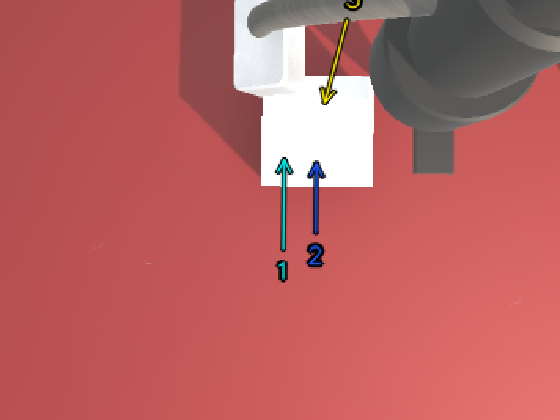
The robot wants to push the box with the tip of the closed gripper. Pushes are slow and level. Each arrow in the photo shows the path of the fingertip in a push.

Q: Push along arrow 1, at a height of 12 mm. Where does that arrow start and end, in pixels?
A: From (283, 249) to (284, 159)

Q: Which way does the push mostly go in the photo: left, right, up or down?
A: up

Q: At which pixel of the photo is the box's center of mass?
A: (316, 134)

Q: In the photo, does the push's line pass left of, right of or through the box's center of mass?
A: Left of it

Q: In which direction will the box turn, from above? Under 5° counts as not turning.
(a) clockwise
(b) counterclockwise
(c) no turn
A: a
